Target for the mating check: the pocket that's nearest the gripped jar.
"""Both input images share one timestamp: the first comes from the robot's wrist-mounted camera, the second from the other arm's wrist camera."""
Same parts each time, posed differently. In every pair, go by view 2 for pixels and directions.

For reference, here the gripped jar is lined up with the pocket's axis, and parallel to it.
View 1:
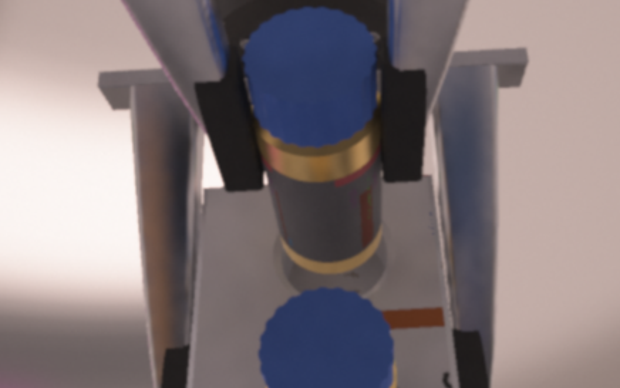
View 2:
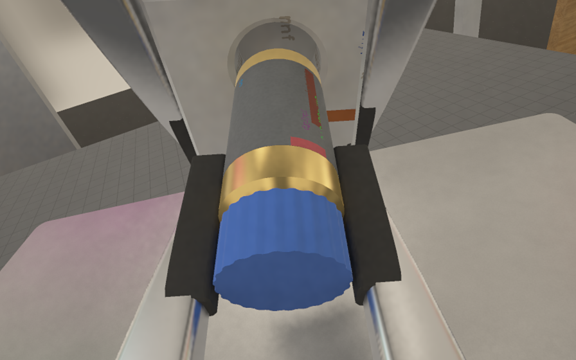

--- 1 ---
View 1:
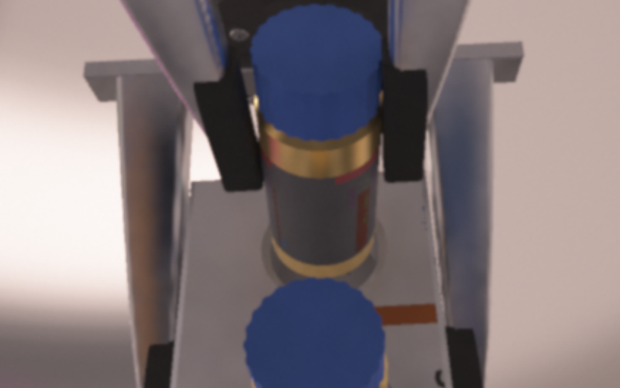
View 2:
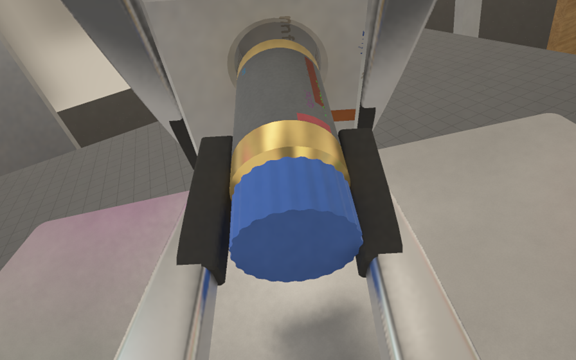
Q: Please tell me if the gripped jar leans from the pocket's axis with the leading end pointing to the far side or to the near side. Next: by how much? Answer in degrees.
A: 2 degrees to the far side

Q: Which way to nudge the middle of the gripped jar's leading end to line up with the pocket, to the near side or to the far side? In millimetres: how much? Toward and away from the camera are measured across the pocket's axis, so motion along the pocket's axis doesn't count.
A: 0 mm
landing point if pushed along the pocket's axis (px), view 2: (278, 69)
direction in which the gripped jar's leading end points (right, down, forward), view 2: [-0.09, -0.71, 0.70]
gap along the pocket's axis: 4 mm

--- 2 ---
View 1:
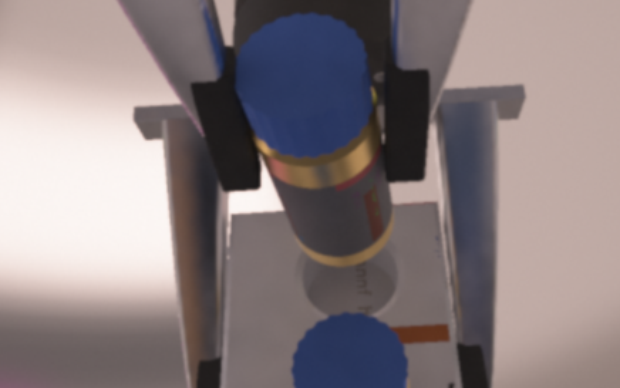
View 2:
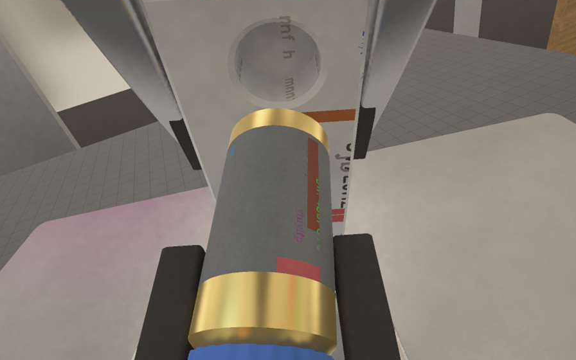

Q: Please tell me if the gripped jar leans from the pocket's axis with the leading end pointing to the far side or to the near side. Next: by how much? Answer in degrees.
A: 5 degrees to the near side

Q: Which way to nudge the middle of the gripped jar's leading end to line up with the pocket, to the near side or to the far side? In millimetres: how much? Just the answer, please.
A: 2 mm to the near side
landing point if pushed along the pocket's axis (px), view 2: (278, 76)
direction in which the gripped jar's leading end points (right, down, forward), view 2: [0.03, -0.79, 0.61]
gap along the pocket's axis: 31 mm

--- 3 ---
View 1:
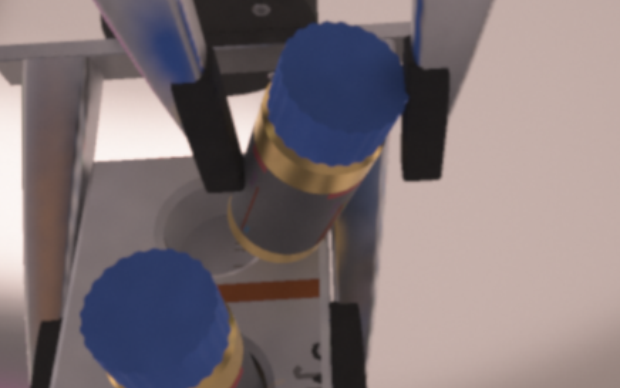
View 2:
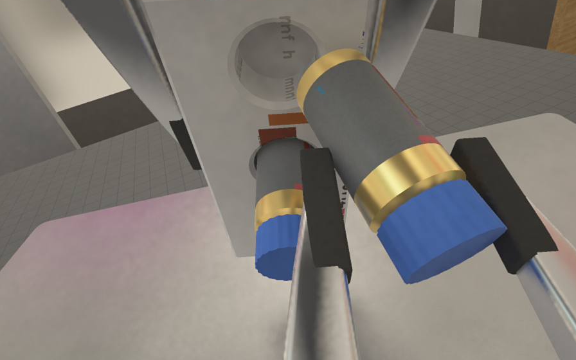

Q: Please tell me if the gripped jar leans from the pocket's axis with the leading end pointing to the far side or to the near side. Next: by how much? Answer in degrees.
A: 9 degrees to the near side

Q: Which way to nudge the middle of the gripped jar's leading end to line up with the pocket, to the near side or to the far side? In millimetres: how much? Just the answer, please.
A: 4 mm to the near side
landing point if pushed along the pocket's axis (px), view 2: (329, 73)
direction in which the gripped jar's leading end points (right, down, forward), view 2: [-0.37, -0.76, 0.53]
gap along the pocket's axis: 5 mm

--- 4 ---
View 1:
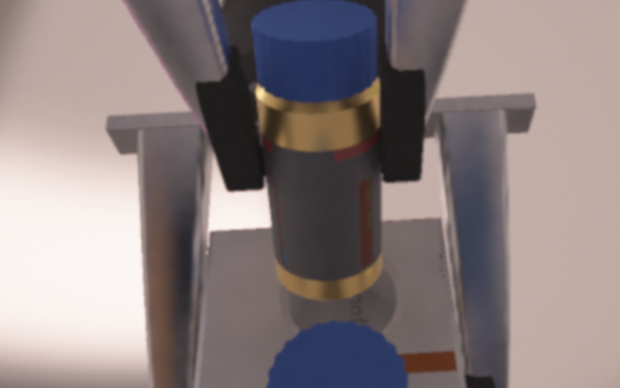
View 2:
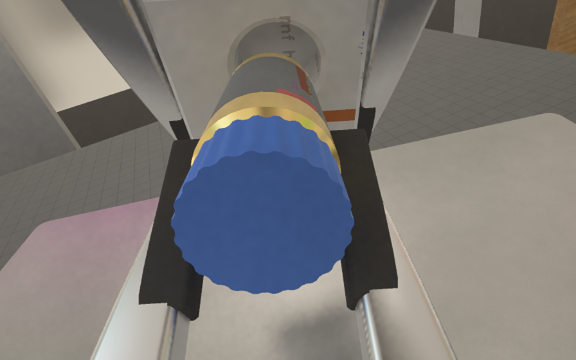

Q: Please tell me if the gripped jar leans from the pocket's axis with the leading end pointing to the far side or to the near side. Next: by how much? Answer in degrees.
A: 18 degrees to the far side

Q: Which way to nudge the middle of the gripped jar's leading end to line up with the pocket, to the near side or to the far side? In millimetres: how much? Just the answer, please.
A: 2 mm to the near side
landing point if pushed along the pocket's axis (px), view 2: (271, 73)
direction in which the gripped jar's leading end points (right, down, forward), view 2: [-0.06, -0.49, 0.87]
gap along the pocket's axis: 13 mm

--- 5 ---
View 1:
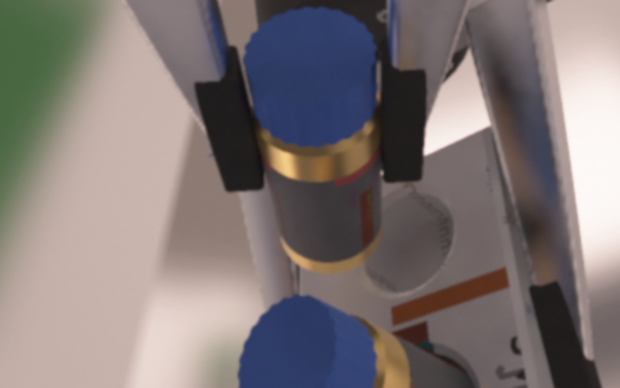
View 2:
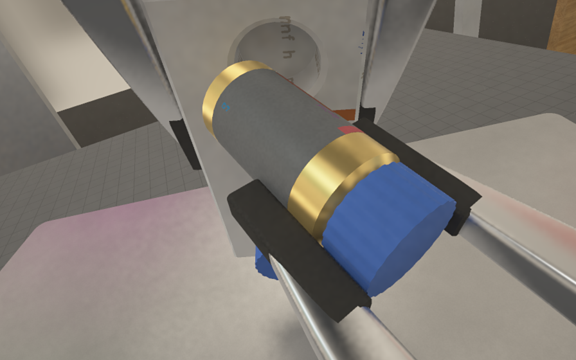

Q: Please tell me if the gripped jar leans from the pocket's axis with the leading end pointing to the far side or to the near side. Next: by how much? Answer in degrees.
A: 6 degrees to the far side

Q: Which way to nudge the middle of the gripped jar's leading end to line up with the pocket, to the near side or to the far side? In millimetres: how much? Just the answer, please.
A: 2 mm to the near side
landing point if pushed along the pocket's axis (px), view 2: (242, 72)
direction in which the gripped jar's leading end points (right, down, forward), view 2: [-0.61, -0.57, 0.55]
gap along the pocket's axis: 15 mm
